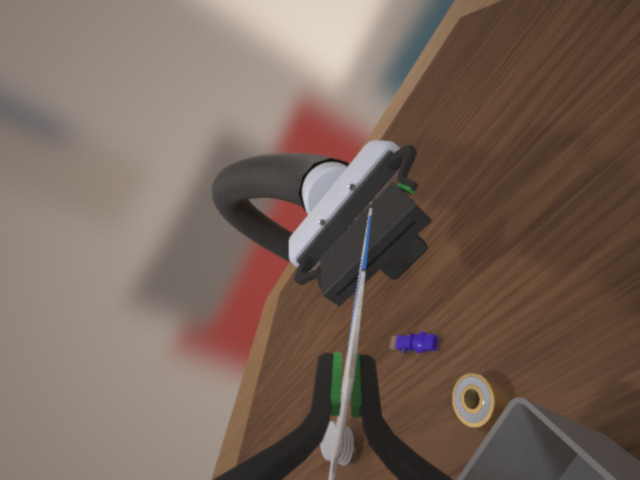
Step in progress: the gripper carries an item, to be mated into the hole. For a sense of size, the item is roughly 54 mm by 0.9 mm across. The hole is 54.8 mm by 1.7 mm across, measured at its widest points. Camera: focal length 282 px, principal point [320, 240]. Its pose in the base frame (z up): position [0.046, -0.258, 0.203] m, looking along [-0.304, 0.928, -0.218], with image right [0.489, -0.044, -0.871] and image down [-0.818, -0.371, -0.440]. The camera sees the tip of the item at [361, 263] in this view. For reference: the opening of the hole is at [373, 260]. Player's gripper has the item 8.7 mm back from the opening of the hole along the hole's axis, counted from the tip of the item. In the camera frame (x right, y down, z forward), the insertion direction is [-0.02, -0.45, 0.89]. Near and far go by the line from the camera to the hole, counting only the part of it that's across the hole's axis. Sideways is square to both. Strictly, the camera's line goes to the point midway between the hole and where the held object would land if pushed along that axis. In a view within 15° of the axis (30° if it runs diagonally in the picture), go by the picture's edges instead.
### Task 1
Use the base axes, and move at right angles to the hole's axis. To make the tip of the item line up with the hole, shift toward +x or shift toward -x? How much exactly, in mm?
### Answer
+x, 0.5 mm
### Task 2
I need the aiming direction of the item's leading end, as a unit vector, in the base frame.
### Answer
[0.15, 0.97, -0.19]
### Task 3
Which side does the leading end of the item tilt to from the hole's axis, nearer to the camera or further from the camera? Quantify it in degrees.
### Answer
further, 7 degrees
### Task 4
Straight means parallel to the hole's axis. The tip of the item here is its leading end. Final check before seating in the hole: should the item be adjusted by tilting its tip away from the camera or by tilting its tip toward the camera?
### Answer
It should be adjusted by tilting its tip 7° toward the camera.
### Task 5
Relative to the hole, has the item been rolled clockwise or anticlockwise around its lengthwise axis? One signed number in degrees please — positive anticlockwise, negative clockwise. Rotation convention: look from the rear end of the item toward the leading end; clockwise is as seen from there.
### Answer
36
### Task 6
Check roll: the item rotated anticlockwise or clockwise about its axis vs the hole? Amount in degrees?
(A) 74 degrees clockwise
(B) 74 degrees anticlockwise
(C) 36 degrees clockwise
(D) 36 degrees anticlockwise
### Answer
D
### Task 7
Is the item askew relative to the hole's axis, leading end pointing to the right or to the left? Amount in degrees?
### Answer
right, 11 degrees
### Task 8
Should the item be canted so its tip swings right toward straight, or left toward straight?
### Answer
Left
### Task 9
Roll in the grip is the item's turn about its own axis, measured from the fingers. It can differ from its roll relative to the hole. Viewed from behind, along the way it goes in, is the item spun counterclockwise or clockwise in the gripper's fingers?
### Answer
clockwise
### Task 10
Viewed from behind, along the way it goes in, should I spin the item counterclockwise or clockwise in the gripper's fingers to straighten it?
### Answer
counterclockwise
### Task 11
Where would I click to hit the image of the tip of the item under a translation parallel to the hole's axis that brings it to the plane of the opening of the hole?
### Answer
[359, 254]
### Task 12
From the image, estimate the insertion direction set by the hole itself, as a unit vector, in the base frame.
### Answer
[0.08, 1.00, 0.02]
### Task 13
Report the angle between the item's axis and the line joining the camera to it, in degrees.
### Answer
28 degrees
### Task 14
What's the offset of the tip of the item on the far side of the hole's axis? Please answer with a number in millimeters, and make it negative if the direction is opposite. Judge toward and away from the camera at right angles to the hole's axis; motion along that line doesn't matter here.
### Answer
-6.2
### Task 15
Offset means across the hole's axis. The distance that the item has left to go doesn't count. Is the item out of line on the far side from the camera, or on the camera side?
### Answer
On the camera side, 6.2 mm.
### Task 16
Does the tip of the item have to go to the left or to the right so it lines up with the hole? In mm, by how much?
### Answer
right, 5.9 mm
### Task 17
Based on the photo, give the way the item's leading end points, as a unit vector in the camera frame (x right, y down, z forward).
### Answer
[0.20, -0.40, 0.90]
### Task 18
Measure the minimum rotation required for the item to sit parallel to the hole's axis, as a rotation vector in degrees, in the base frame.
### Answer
[12, -1, 4]
